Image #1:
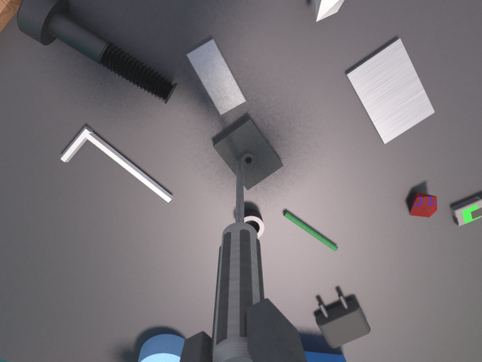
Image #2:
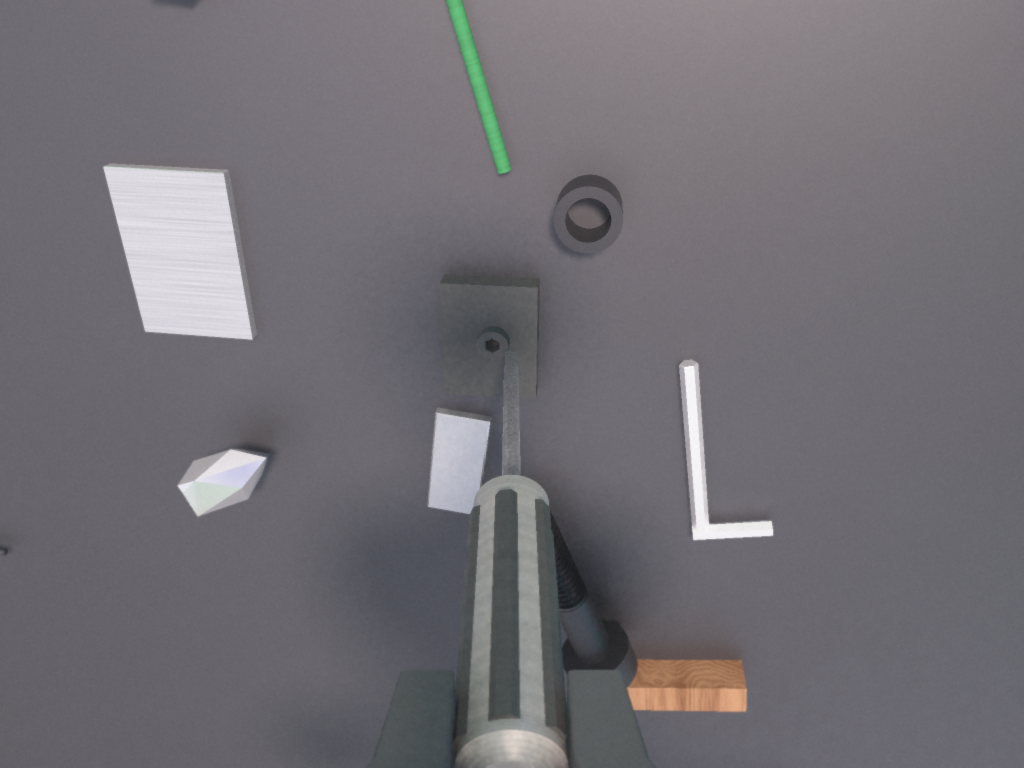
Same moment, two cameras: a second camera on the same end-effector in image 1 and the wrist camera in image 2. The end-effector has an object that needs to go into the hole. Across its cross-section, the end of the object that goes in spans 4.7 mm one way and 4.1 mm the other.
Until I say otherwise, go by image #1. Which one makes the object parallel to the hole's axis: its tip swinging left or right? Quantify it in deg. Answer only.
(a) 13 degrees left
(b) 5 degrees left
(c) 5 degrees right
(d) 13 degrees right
b

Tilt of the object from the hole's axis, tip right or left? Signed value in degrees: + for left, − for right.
-5

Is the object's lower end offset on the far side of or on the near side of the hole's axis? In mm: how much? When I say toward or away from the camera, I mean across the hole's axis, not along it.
1.6 mm to the far side

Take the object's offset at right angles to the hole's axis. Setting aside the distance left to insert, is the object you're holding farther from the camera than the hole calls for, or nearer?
Farther

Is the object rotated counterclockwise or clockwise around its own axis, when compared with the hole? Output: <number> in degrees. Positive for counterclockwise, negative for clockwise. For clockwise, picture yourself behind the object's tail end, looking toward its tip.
0

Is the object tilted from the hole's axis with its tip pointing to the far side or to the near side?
near side
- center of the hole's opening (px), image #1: (248,160)
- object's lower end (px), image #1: (240,166)
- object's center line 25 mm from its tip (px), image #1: (239,182)
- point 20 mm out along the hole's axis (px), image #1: (250,169)
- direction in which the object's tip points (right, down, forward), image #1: [0.00, -0.46, 0.89]
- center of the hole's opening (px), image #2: (492,346)
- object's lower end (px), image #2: (511,355)
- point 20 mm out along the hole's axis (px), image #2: (483,375)
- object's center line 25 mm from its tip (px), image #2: (511,390)
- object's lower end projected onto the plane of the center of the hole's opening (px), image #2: (512,350)
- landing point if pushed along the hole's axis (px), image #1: (239,164)

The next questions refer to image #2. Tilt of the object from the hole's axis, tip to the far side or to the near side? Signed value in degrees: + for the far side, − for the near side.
5
